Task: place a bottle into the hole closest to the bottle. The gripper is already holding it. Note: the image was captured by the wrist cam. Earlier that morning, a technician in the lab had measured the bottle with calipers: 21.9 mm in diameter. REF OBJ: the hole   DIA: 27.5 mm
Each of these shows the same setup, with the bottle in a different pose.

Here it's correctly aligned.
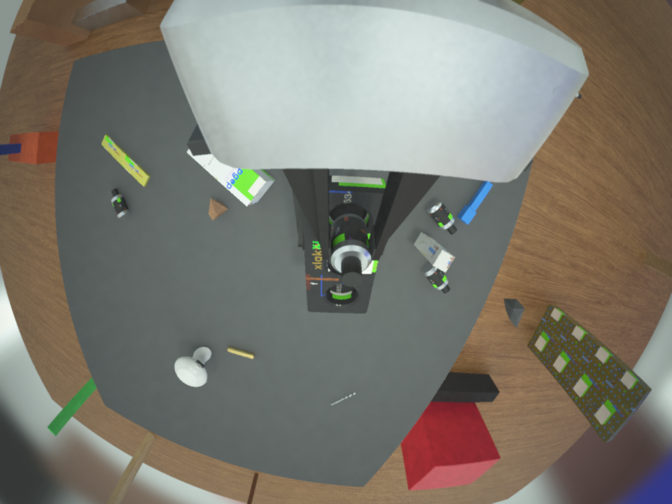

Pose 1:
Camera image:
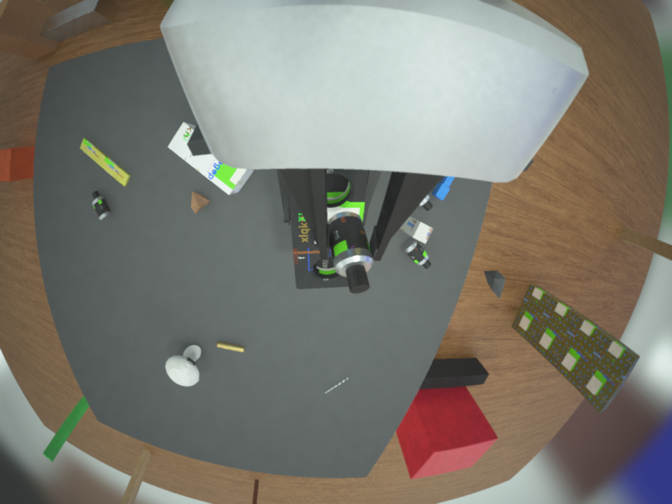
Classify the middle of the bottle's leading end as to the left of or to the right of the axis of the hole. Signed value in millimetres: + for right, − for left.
3
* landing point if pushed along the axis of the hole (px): (338, 198)

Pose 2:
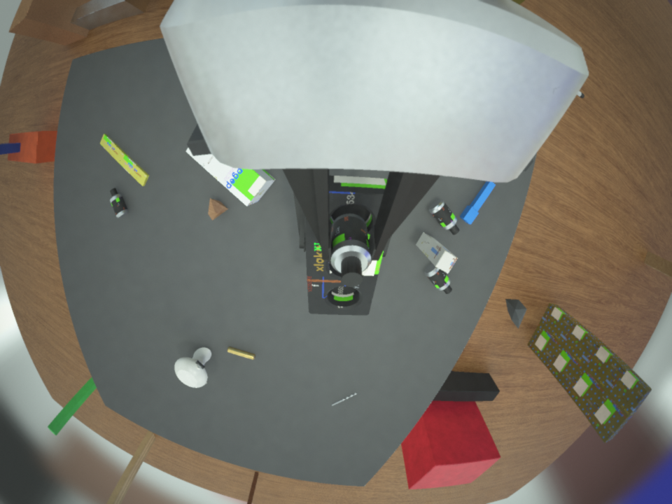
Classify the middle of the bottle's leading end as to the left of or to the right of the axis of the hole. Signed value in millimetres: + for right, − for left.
-2
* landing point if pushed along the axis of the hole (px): (349, 226)

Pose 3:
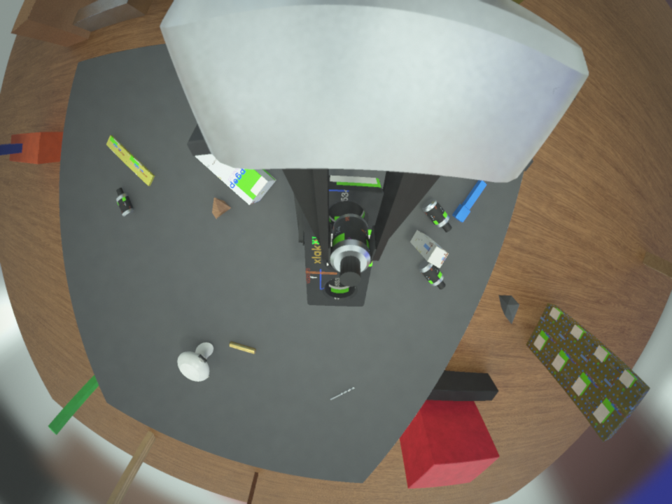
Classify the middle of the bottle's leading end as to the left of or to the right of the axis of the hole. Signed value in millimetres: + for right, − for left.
3
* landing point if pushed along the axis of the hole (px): (349, 213)

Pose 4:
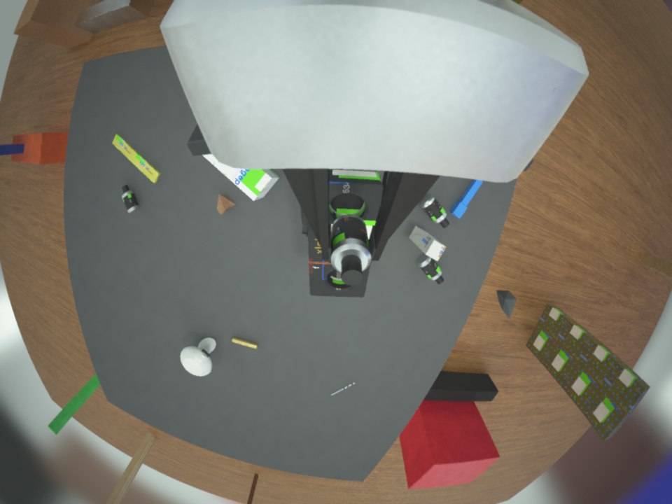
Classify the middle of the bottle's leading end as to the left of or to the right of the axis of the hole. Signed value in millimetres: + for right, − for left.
0
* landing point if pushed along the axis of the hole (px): (347, 204)
